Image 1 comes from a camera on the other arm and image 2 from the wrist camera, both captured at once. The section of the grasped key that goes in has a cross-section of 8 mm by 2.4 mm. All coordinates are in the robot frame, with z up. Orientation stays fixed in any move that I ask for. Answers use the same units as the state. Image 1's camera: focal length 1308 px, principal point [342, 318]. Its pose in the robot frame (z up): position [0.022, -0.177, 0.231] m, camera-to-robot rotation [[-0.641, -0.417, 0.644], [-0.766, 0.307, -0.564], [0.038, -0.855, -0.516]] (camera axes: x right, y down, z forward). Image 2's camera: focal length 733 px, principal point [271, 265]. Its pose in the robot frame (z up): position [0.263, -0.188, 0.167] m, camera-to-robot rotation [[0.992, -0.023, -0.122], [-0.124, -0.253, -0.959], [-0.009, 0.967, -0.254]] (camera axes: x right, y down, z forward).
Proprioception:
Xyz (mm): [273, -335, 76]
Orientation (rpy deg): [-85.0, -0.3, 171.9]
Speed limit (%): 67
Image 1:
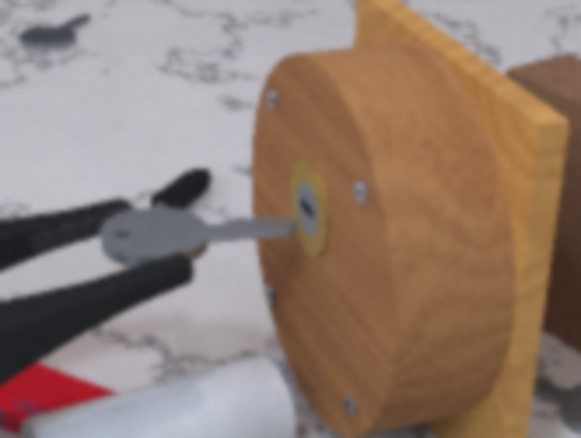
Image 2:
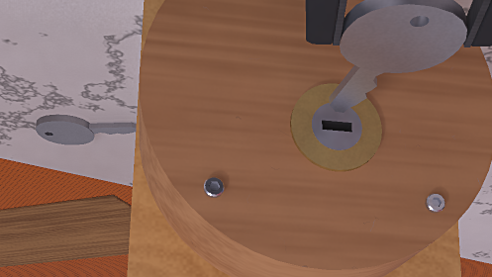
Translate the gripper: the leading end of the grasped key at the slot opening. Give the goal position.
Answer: [272, -338, 80]

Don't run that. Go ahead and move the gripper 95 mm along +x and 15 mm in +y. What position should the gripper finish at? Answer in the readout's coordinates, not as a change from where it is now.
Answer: [368, -320, 76]

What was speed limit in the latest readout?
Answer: 67%
